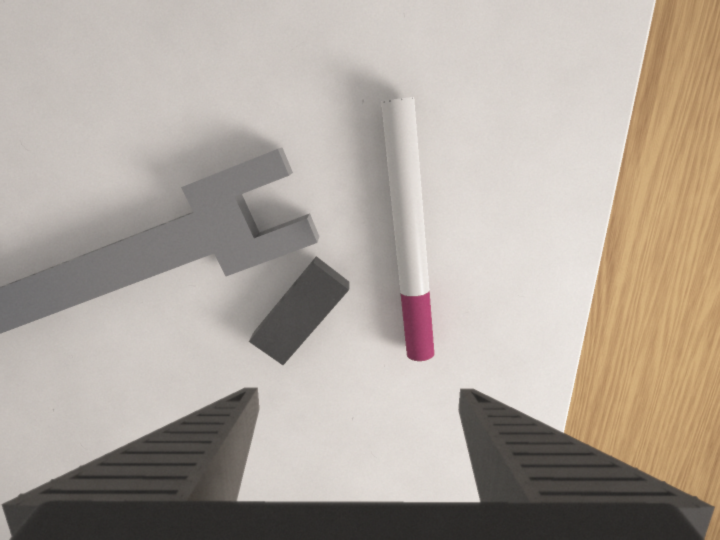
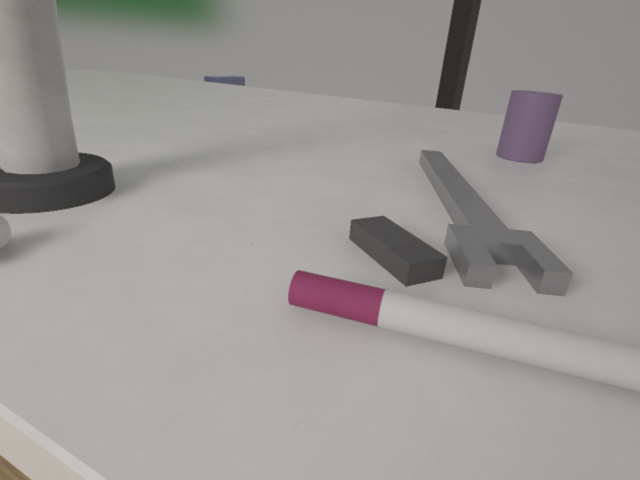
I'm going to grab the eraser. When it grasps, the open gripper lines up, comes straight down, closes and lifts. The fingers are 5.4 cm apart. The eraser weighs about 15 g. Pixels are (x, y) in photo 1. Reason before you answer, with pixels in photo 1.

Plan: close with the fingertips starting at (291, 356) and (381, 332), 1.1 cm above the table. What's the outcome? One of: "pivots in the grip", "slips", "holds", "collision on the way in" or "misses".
Way in: a finger hits the eraser at (290, 356).
Answer: collision on the way in
